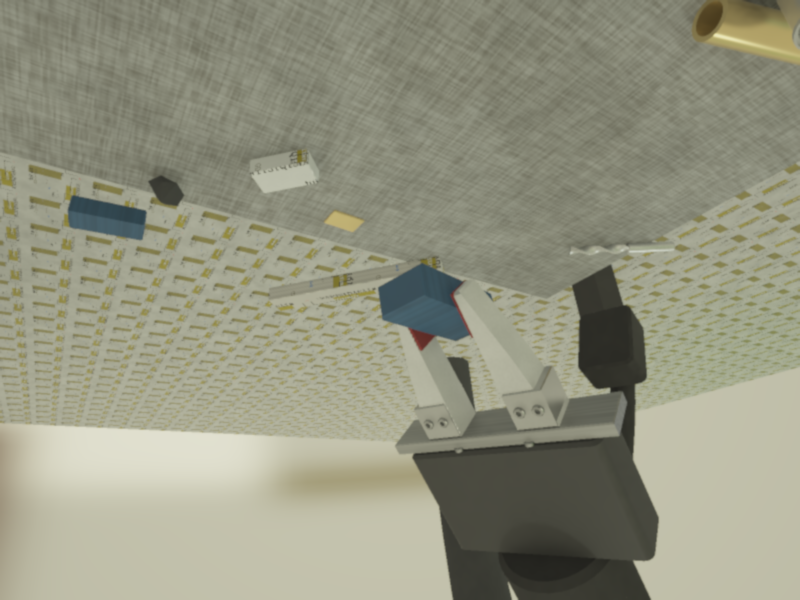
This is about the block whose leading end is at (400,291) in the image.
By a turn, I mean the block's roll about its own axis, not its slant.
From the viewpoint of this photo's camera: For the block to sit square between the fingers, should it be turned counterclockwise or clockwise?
Clockwise
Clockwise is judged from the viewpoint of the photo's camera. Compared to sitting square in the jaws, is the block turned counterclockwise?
Yes
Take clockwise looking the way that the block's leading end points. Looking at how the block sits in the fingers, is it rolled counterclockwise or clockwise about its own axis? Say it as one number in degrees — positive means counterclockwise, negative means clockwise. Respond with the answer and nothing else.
-7.9
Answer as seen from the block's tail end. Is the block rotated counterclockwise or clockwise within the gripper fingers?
Clockwise
